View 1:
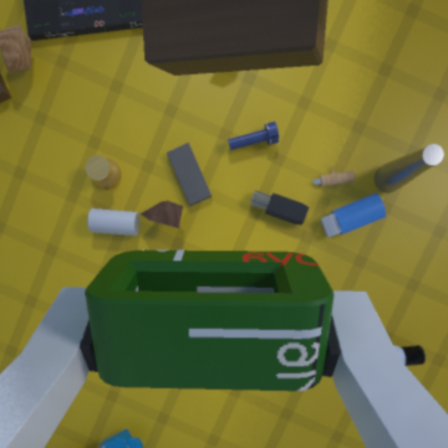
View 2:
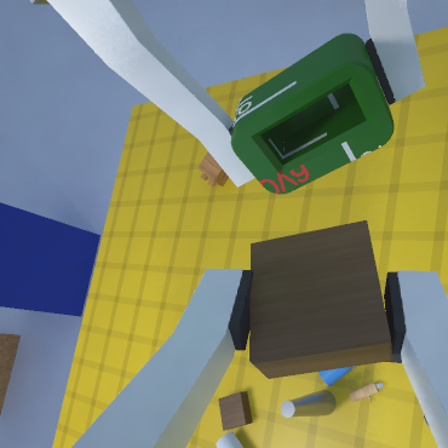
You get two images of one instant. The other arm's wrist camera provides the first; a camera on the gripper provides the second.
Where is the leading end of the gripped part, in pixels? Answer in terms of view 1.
x=234, y=64
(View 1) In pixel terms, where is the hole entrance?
x=202, y=275
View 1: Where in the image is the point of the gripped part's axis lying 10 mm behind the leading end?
x=235, y=1
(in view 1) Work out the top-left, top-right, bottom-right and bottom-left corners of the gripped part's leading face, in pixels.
x=148, y=64, x=312, y=50, x=319, y=65, x=174, y=75
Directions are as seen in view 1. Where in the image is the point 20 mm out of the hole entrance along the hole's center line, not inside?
x=200, y=179
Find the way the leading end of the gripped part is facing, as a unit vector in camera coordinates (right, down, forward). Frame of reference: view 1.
[0.00, 0.94, 0.34]
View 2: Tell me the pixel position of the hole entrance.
x=312, y=131
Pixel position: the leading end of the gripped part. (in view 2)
x=312, y=244
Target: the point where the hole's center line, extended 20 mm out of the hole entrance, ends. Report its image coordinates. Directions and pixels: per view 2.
x=314, y=169
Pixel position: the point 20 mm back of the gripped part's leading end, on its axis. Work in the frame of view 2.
x=318, y=307
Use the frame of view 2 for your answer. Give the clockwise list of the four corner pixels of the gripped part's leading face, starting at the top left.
x=253, y=242, x=364, y=220, x=368, y=246, x=266, y=265
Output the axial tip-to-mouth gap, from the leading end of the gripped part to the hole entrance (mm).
39.9
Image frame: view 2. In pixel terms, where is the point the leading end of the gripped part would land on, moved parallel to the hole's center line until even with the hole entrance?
x=309, y=159
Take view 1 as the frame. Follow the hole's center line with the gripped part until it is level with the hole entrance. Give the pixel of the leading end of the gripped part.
x=231, y=261
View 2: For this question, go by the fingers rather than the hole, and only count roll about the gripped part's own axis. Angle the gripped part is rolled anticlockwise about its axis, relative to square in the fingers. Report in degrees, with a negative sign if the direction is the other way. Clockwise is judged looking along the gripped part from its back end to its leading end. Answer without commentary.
10
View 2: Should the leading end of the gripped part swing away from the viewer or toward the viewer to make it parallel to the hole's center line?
away
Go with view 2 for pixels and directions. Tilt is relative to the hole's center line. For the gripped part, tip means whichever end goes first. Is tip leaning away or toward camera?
toward
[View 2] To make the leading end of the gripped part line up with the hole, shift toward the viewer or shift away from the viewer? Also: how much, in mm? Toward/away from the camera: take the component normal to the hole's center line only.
10.2 mm toward
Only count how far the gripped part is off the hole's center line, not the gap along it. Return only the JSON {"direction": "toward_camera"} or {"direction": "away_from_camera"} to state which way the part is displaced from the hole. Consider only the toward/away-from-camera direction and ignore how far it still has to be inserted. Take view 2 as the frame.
{"direction": "away_from_camera"}
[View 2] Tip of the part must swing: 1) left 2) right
2
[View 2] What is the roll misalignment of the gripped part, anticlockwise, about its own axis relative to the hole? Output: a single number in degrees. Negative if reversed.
-18
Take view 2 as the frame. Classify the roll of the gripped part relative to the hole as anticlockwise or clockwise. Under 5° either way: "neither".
clockwise
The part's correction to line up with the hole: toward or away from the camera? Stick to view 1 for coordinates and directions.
Toward
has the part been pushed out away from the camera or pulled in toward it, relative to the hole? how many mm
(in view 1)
pushed out away from the camera, 8.1 mm
